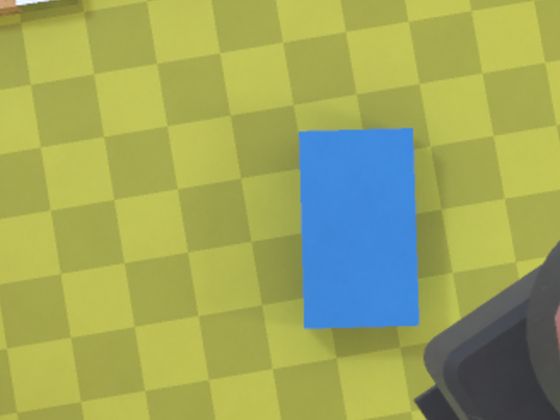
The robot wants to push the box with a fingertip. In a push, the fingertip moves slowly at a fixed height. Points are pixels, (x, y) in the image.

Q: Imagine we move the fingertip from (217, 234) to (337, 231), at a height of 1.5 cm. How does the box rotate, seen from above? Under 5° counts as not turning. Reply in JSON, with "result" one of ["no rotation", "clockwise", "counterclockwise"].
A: {"result": "no rotation"}
